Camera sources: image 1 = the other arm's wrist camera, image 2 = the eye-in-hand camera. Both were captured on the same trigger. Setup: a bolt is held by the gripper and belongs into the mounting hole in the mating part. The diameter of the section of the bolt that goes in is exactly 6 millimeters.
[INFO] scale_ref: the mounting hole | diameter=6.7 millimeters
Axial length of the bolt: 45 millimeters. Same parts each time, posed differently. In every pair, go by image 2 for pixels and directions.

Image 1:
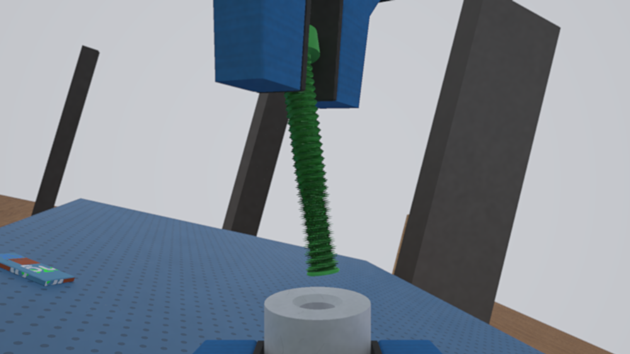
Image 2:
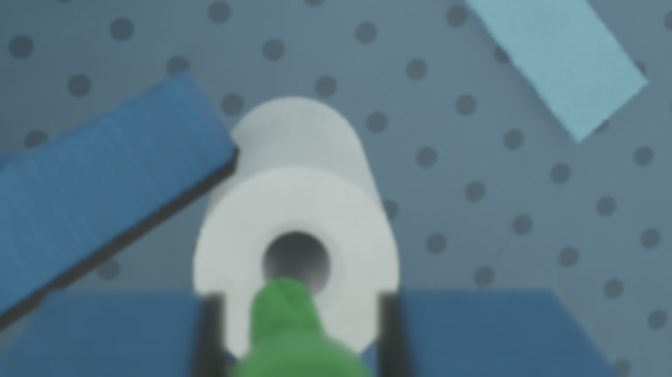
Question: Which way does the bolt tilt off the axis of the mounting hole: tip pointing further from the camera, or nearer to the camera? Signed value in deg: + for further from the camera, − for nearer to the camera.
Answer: +10

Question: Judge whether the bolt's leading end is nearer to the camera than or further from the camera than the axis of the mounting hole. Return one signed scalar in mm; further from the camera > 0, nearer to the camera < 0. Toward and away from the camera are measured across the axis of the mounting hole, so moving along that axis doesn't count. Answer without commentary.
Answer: +2.0

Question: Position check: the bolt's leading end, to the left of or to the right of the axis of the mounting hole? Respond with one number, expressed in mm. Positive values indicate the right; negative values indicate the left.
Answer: -1.3

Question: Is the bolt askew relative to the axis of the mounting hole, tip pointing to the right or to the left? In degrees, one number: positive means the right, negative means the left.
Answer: -2
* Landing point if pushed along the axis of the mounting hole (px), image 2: (282, 293)

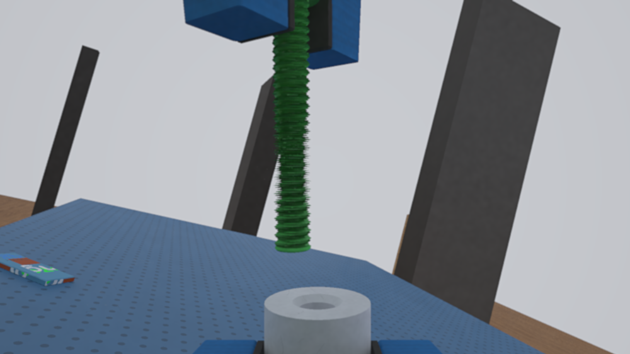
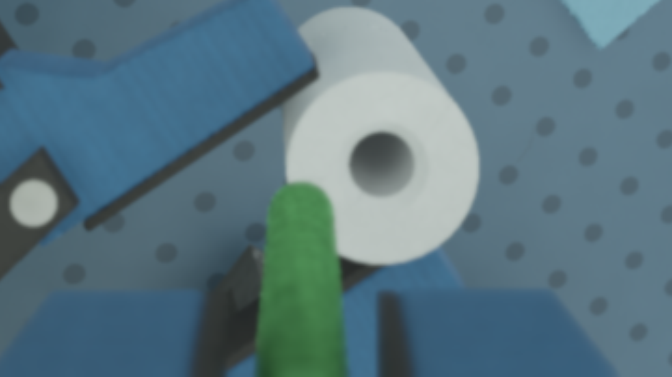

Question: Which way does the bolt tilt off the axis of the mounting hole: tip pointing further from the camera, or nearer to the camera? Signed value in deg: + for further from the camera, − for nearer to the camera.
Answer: 0

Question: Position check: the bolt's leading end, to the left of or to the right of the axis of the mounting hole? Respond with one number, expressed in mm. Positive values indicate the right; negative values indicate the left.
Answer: -8.4

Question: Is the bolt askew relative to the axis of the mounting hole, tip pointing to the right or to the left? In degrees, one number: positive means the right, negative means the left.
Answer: +2
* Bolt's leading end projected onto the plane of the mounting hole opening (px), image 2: (297, 177)

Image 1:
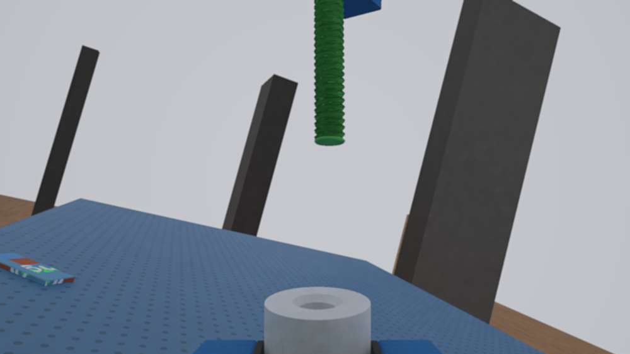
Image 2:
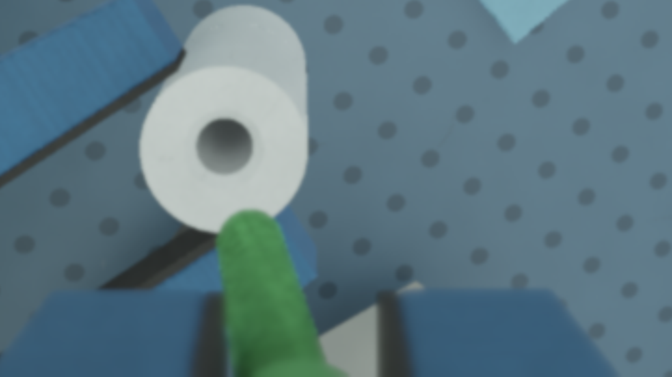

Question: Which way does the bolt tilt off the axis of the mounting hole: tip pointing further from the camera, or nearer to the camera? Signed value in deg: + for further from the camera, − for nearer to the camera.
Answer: +5

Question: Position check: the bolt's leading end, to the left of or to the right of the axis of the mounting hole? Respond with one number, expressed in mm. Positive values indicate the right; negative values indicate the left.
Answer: +4.1

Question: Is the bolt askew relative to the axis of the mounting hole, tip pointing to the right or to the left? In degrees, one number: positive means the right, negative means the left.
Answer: -5
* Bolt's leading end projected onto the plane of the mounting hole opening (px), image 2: (260, 149)

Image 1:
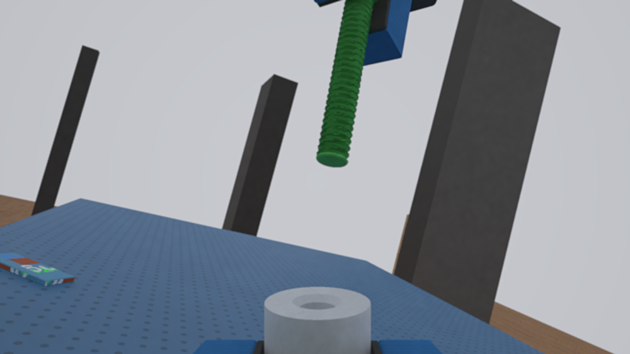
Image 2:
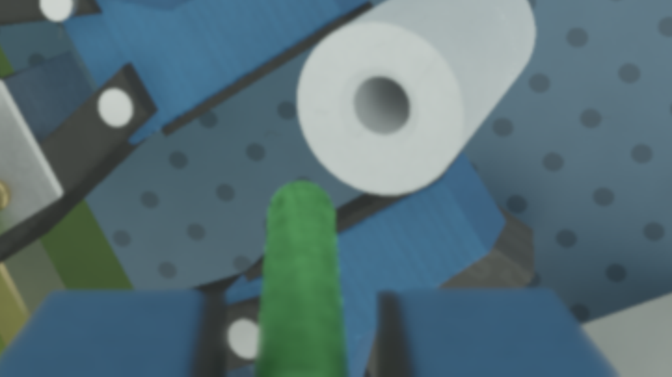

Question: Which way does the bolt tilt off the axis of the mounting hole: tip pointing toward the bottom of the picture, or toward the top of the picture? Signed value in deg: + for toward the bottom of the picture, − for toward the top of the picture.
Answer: +2

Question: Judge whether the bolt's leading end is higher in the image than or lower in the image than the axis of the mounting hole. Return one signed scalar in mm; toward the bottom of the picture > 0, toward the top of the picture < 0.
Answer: +2.6

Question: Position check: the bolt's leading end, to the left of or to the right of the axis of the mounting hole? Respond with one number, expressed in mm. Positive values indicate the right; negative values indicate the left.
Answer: +0.6

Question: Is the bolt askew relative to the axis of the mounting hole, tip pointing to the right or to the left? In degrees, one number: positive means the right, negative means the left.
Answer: -21
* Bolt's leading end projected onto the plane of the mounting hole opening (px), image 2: (383, 132)

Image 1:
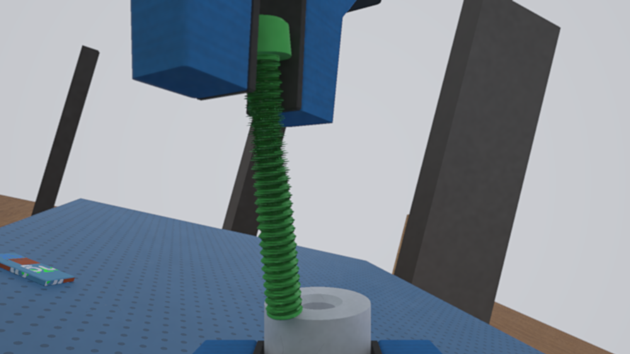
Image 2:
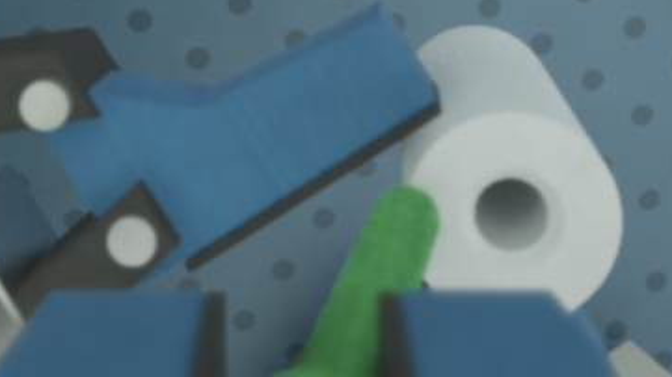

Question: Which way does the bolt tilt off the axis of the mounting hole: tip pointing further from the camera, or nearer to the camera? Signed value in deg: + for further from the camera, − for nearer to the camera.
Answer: +2

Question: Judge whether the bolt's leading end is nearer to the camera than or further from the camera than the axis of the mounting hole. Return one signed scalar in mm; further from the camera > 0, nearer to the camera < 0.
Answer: -1.8

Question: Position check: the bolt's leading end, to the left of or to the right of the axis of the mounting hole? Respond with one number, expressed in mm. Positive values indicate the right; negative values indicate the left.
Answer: -9.0

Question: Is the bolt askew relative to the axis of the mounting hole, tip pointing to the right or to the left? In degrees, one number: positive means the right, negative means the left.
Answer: +8
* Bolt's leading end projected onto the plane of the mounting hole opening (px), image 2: (407, 214)

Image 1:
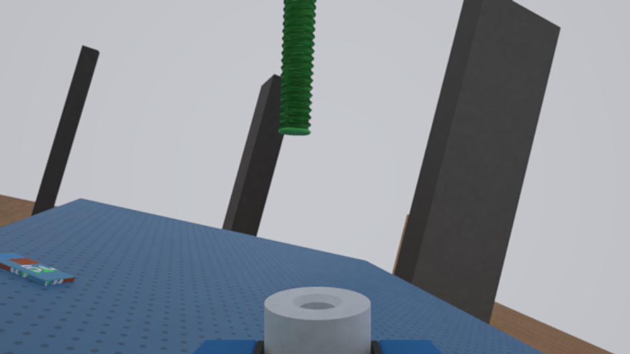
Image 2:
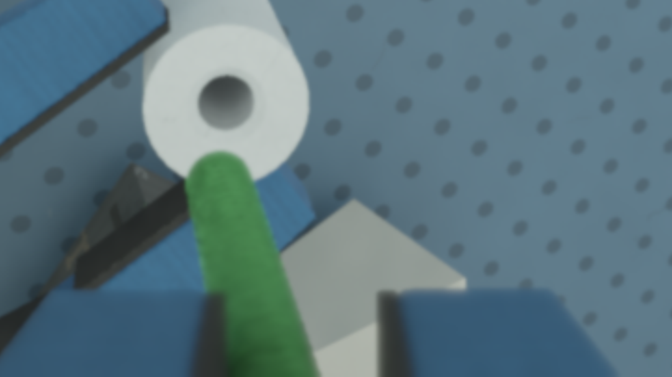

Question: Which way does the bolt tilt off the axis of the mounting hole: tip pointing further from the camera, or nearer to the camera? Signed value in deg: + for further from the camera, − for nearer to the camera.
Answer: -2

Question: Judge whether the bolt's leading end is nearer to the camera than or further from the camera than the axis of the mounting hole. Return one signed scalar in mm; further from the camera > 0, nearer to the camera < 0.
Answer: -3.4

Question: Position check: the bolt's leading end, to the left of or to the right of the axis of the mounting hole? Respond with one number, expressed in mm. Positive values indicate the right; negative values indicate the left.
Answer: -2.3

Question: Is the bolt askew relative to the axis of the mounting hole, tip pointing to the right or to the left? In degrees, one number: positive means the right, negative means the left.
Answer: -2
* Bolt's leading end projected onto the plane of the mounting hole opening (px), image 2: (201, 82)
